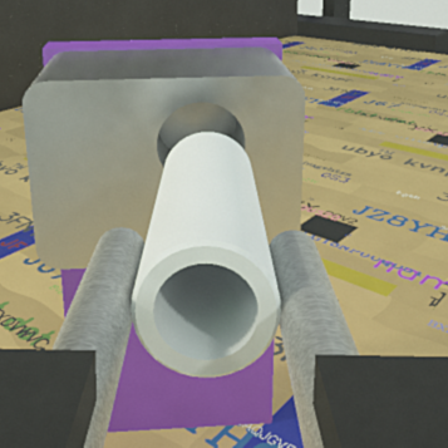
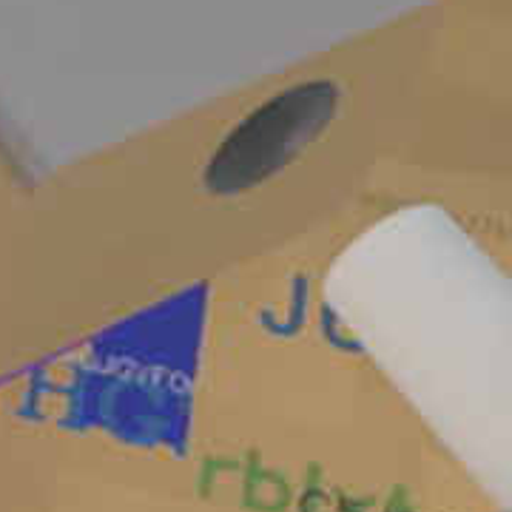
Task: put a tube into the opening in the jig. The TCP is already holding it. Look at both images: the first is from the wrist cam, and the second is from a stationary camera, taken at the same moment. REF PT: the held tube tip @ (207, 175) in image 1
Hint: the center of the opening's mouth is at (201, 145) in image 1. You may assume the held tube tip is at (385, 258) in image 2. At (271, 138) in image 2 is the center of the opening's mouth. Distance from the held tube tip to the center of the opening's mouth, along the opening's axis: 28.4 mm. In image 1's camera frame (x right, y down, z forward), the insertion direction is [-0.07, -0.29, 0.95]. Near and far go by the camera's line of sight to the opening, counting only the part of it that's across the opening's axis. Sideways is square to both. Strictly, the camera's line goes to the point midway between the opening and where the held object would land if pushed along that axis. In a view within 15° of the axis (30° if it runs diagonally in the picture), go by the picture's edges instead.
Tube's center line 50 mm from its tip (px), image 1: (206, 252)
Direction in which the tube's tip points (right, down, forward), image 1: [0.01, -0.20, 0.98]
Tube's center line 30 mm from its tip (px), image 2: (508, 398)
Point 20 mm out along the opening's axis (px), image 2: (349, 225)
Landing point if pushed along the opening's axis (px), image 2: (274, 132)
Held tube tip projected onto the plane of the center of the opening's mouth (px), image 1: (201, 140)

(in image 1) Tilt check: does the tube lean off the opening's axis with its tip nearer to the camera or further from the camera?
Further

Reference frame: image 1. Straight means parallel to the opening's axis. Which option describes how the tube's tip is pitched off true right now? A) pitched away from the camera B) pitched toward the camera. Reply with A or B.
A

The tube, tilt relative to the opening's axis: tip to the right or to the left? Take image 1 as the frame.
Right

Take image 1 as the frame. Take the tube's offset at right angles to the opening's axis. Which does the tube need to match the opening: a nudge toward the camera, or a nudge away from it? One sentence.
It needs a nudge away from the camera.

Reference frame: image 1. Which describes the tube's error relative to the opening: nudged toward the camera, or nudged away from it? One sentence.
It's nudged toward the camera.
